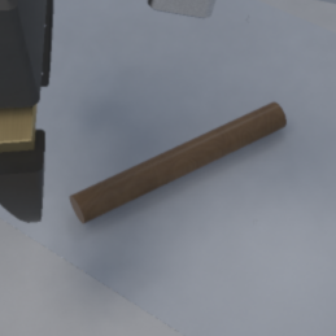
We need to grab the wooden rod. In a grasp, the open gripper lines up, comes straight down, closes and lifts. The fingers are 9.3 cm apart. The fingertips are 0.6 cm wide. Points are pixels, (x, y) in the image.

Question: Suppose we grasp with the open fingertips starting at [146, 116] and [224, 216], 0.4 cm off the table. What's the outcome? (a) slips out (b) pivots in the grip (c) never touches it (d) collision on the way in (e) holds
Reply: e
